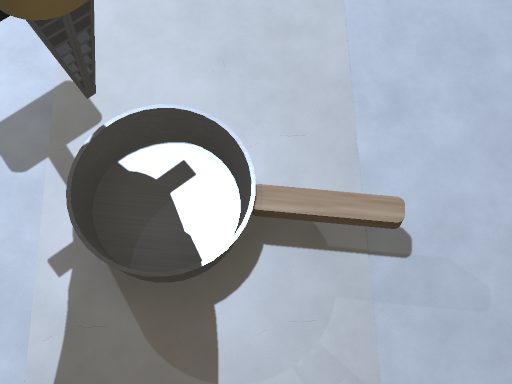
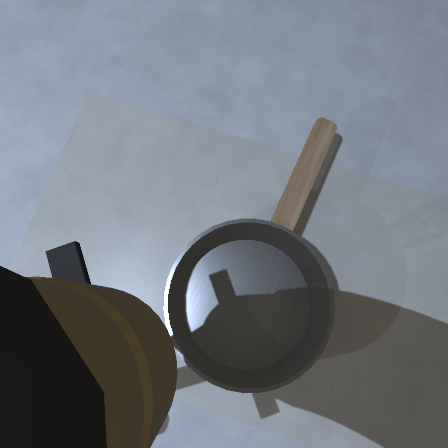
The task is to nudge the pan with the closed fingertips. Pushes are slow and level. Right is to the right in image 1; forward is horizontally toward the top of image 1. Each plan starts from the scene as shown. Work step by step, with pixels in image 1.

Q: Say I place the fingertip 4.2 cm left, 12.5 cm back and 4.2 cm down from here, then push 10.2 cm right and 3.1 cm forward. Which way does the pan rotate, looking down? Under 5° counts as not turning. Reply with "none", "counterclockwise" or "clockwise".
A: Center of mass: [175, 201]
Path: [28, 266] to [167, 227]
Looking along the push, its line passes 3.0 cm right of the center of mass.
Pushing on the right turns it counterclockwise.
Answer: counterclockwise

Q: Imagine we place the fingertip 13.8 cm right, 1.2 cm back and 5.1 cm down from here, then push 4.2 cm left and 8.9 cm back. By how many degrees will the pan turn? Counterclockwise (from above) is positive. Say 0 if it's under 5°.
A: Center of mass: [175, 201]
Path: [268, 139] to [214, 240]
Looking along the push, its line passes 4.7 cm left of the center of mass.
Pushing on the left turns it clockwise.
Answer: -36

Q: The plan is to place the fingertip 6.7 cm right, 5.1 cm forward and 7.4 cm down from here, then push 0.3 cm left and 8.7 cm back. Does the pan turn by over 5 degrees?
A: Center of mass: [175, 201]
Path: [186, 89] to [179, 177]
The line of the push goes through the center of mass.
That leaves almost no lever to turn it.
Answer: No.

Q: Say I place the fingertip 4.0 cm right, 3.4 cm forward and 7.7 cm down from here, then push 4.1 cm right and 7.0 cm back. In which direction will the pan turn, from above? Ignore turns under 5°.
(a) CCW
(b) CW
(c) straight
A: Center of mass: [175, 201]
Path: [155, 107] to [200, 178]
Looking along the push, its line passes 2.9 cm left of the center of mass.
Pushing on the left turns it clockwise.
Answer: b

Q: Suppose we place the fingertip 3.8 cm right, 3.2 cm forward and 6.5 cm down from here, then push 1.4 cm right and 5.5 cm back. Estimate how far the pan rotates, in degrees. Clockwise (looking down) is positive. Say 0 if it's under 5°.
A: Center of mass: [175, 201]
Path: [151, 102] to [165, 159]
Looking along the push, its line passes 0.1 cm right of the center of mass.
That leaves almost no lever to turn it.
Answer: 0

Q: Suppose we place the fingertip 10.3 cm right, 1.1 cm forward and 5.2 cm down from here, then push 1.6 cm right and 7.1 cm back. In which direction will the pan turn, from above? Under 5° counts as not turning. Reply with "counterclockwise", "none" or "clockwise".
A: Center of mass: [175, 201]
Path: [225, 115] to [244, 193]
Looking along the push, its line passes 5.5 cm left of the center of mass.
Pushing on the left turns it clockwise.
Answer: clockwise

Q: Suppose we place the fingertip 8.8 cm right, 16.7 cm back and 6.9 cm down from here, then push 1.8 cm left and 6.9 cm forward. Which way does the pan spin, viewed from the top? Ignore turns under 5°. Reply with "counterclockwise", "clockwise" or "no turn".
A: Center of mass: [175, 201]
Path: [203, 330] to [183, 244]
Looking along the push, its line passes 0.1 cm left of the center of mass.
That leaves almost no lever to turn it.
Answer: no turn

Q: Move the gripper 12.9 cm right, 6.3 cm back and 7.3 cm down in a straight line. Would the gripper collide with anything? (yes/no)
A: Path of the gripper's tip: [89, 93] to [256, 206]
Height above the table: 8.2 cm to 1.0 cm
After 14.1 cm, a finger hits the pan at [243, 193].
Answer: yes
